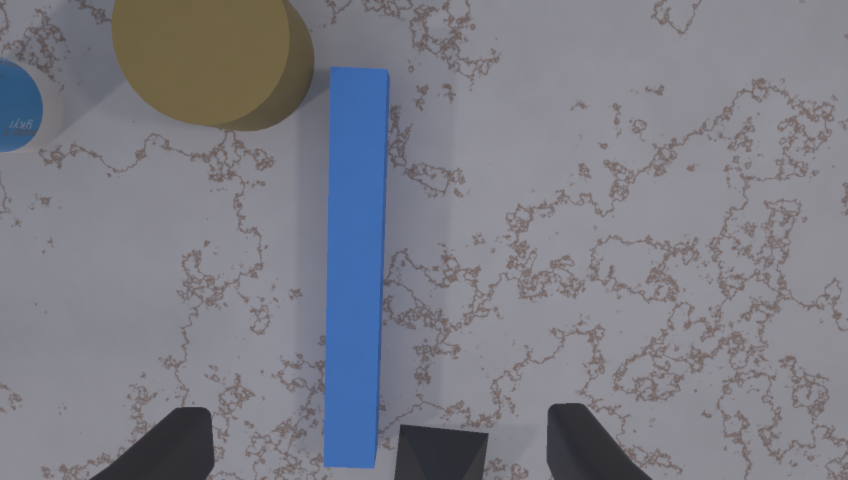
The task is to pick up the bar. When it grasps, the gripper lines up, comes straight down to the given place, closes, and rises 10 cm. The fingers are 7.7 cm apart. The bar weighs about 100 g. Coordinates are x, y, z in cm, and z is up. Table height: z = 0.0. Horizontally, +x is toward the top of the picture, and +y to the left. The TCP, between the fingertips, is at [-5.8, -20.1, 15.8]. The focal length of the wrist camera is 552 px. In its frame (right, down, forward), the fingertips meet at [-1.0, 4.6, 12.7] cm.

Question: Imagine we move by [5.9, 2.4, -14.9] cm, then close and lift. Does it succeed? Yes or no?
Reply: Yes

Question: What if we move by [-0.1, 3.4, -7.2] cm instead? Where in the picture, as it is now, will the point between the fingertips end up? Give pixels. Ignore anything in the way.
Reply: [300, 340]

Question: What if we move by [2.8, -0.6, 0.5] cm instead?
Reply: [404, 329]
